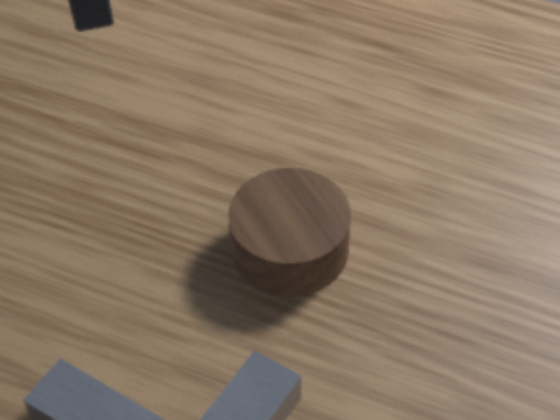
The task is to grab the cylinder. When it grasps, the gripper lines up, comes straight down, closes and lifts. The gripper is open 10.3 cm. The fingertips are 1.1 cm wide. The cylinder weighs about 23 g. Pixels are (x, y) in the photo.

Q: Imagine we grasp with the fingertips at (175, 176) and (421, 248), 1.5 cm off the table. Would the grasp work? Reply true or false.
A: true
